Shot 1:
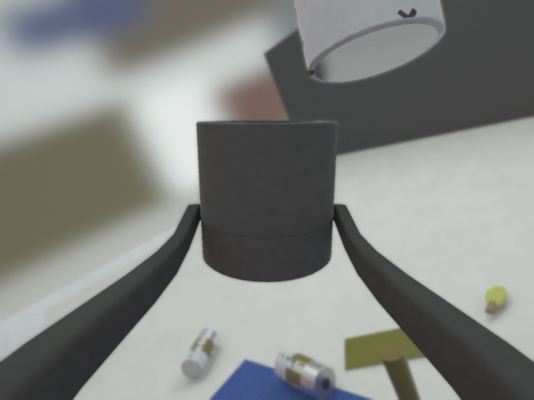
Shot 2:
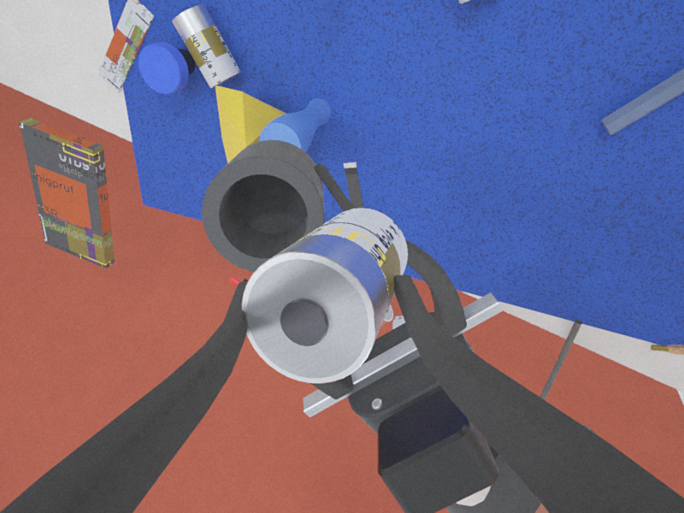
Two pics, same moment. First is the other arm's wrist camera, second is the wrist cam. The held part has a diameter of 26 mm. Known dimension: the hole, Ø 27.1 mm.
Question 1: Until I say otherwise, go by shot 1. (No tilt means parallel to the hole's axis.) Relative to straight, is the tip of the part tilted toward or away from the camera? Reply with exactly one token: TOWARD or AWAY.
TOWARD
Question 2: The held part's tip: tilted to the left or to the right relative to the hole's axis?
Right
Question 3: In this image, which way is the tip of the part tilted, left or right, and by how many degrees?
Right, 13.1 degrees
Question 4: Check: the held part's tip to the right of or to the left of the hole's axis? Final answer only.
Right
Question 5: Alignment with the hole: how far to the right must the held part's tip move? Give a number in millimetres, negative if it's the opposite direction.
-23.6
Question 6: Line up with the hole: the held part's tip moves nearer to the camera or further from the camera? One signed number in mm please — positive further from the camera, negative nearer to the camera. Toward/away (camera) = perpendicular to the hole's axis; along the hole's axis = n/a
18.9
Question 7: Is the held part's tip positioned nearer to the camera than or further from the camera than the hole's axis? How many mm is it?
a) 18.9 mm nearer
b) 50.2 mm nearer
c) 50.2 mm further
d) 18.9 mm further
a
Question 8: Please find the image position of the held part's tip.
[373, 57]
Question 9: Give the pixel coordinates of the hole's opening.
[267, 121]
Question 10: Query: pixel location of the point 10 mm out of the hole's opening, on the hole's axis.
[267, 82]
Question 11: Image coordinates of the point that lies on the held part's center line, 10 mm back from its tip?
[362, 8]
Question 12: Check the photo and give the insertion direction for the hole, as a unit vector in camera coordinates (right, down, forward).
[0.00, 0.97, 0.24]
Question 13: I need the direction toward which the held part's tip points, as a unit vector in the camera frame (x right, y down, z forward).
[0.20, 0.98, -0.02]
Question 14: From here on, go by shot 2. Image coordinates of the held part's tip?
[362, 252]
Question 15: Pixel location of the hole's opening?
[263, 218]
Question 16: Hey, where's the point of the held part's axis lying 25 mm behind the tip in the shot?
[340, 279]
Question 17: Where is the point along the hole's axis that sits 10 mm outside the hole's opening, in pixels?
[259, 228]
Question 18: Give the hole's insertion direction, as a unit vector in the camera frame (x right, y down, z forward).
[-0.05, -0.38, 0.93]
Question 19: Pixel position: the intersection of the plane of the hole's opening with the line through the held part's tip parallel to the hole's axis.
[358, 237]
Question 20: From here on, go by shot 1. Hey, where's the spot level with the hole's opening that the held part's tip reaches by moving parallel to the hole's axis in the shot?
[368, 123]
